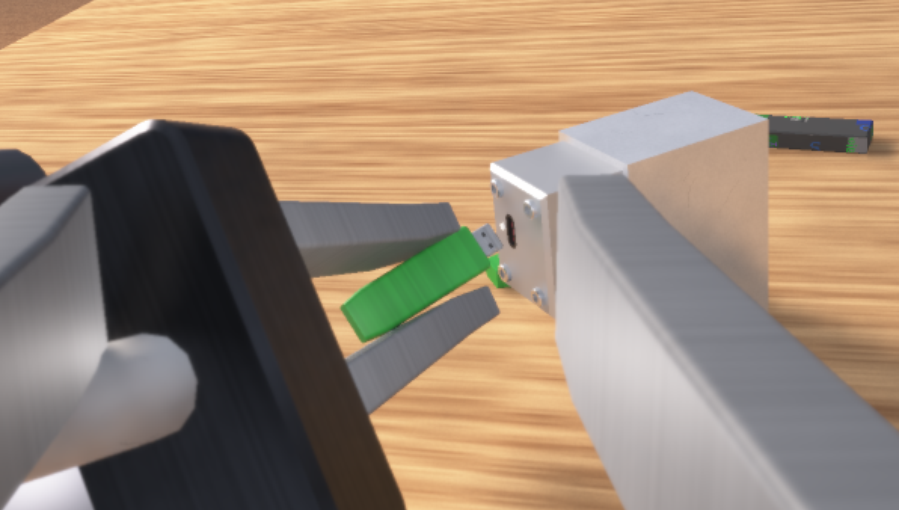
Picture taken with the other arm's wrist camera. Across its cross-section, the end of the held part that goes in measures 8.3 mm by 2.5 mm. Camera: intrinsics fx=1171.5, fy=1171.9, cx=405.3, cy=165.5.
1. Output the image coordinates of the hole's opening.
(511, 231)
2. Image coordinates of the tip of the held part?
(495, 235)
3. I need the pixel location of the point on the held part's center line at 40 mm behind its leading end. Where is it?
(377, 308)
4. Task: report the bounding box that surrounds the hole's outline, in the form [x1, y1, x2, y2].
[507, 216, 514, 245]
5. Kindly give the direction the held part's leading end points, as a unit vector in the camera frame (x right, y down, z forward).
[0.82, -0.47, 0.33]
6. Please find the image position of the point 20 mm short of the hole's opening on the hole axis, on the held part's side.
(448, 252)
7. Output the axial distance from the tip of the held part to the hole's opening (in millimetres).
4.7 mm
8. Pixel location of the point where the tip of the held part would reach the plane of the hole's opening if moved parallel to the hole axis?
(509, 230)
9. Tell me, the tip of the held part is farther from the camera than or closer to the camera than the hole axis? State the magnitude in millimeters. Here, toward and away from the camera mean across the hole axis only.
farther, 0.7 mm
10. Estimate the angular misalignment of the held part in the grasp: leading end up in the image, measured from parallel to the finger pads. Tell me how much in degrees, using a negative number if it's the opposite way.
8
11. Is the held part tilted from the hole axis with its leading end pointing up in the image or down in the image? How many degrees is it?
up, 12°
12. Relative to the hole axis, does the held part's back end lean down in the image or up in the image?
down
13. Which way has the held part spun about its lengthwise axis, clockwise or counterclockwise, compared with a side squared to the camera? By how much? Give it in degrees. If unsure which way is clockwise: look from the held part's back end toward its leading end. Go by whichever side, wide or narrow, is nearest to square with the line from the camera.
counterclockwise, 3°
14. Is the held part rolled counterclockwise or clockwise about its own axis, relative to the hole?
counterclockwise
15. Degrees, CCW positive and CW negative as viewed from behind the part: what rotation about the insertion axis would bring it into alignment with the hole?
-37°
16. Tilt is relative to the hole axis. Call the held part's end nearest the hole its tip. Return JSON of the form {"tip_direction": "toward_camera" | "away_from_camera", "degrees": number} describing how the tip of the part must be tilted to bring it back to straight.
{"tip_direction": "away_from_camera", "degrees": 3}
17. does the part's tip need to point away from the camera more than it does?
yes
